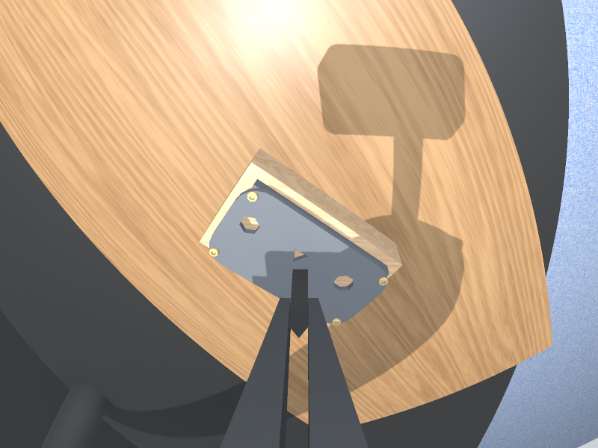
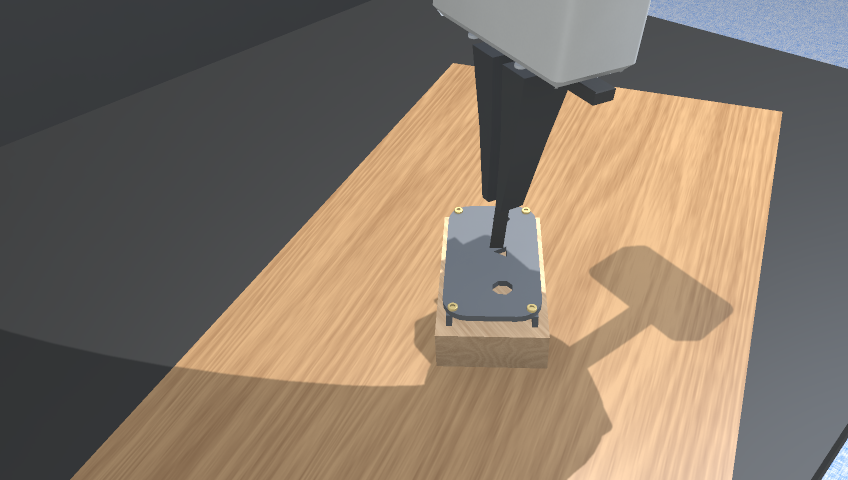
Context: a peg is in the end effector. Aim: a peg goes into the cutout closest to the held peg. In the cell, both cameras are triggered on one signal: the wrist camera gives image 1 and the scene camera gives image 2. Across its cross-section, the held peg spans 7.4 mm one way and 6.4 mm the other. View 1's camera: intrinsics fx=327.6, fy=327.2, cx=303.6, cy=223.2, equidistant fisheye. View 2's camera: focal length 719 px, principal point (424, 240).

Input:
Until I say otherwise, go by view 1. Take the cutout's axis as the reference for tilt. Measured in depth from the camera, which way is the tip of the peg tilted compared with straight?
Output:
Away from the camera
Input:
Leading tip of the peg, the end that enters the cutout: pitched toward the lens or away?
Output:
Away
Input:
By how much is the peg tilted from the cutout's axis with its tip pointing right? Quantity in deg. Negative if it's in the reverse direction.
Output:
-2
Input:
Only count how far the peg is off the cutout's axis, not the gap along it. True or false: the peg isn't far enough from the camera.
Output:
False
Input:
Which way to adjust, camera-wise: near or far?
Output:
Near.
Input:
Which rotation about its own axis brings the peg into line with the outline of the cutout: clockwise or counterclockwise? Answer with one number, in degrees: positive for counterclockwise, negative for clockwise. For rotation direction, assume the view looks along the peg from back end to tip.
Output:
-36
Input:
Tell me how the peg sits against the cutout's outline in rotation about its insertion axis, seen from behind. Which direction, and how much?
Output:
Counterclockwise, 36 degrees
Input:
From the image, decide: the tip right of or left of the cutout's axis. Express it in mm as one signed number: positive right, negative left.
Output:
+1.6
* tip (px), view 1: (300, 272)
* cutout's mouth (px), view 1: (298, 256)
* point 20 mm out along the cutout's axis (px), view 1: (295, 281)
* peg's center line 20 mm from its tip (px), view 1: (299, 297)
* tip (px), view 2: (495, 245)
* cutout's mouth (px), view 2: (501, 251)
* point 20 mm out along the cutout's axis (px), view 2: (502, 222)
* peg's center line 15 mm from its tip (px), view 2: (499, 223)
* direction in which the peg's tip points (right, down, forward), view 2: [-0.05, 0.78, 0.62]
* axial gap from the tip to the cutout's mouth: 7.1 mm
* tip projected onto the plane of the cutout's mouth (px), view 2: (495, 255)
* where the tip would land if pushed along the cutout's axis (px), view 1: (301, 264)
